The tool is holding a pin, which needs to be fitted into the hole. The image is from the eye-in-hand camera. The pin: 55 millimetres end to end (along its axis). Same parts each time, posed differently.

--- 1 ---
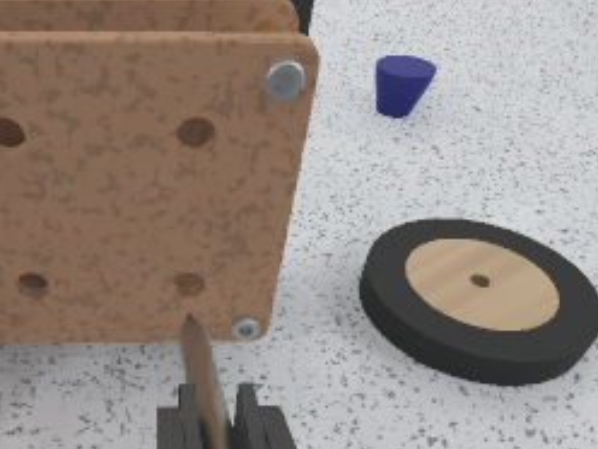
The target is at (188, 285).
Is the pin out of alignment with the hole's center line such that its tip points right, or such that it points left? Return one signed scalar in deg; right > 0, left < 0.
-4
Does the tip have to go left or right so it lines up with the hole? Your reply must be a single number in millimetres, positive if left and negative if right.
0

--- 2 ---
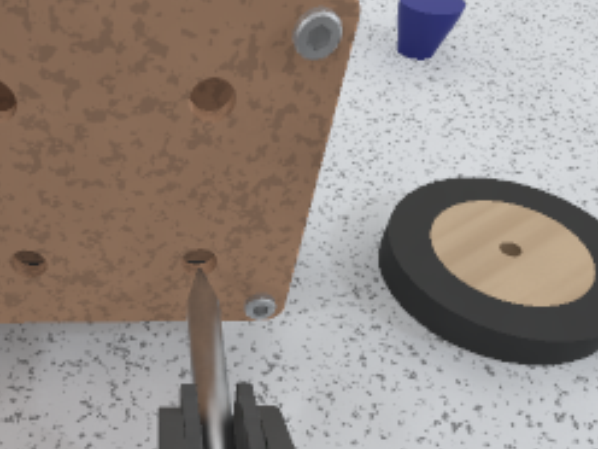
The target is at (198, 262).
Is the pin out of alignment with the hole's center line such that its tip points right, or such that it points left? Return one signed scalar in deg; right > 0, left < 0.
0
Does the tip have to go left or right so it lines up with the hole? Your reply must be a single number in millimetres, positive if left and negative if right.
0

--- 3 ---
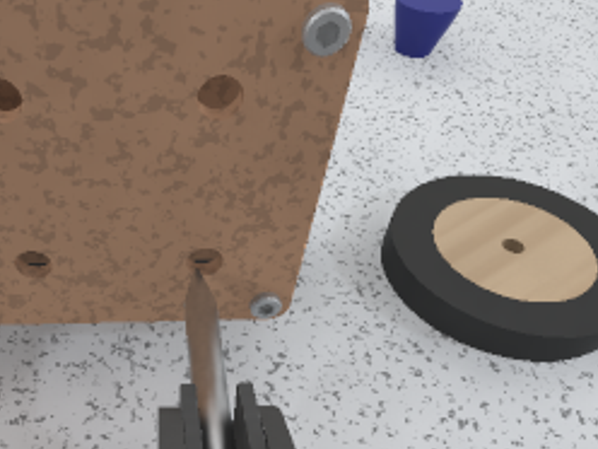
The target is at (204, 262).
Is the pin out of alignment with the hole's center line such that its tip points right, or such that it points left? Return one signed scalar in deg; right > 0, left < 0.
0
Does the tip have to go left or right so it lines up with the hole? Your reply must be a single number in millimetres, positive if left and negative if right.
-2

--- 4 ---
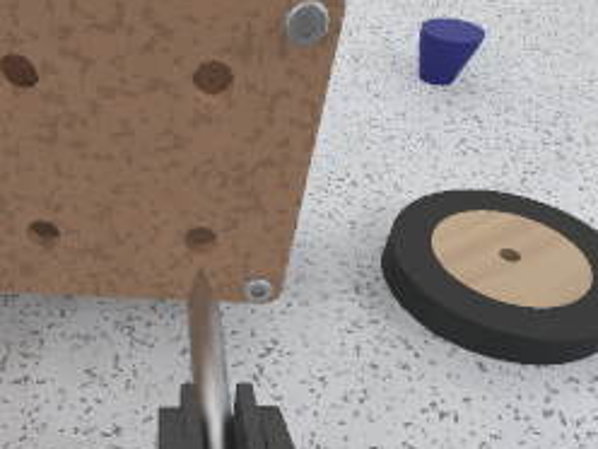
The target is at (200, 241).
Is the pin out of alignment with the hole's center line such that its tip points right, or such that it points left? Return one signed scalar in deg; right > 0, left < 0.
-4
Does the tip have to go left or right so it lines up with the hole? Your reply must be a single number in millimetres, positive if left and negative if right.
0

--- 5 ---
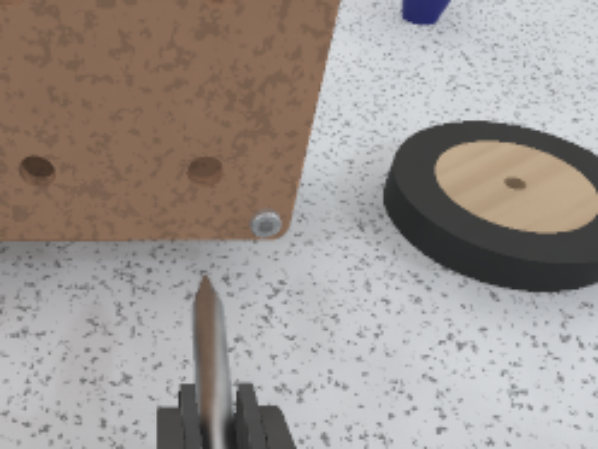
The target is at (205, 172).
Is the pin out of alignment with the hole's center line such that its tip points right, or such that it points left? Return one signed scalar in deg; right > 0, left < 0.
1
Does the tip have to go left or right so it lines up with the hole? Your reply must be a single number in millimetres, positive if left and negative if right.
-2

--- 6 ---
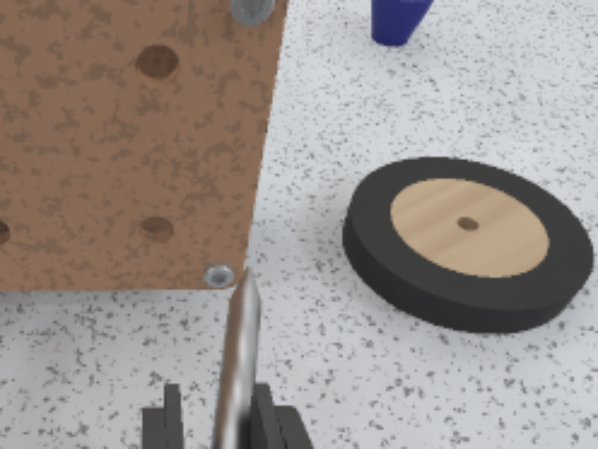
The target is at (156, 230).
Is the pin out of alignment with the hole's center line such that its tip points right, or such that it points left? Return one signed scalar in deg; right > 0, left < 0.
11
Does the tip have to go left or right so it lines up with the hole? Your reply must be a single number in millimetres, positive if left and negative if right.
17

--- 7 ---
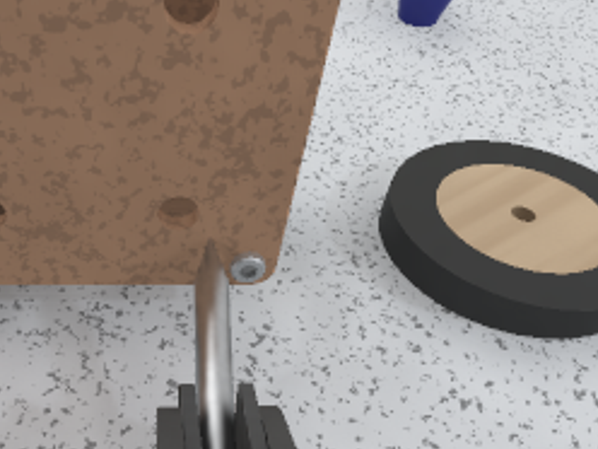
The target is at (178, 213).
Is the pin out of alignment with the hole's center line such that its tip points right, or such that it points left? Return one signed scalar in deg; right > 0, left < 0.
3
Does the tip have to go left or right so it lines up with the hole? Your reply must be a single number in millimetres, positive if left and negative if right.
5

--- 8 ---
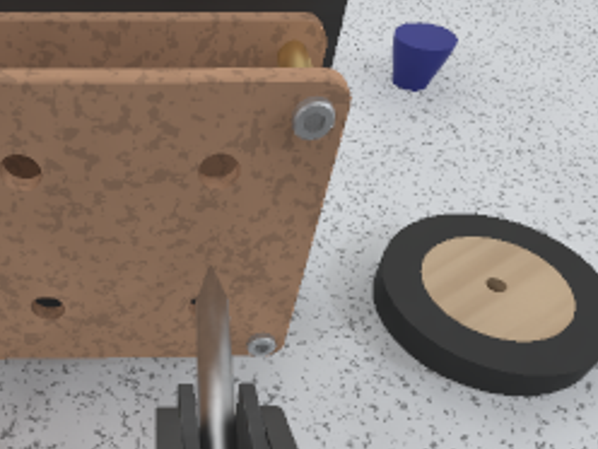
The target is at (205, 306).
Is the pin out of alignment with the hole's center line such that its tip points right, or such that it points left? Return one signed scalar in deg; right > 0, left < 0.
3
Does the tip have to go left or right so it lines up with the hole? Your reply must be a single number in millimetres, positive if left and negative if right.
2
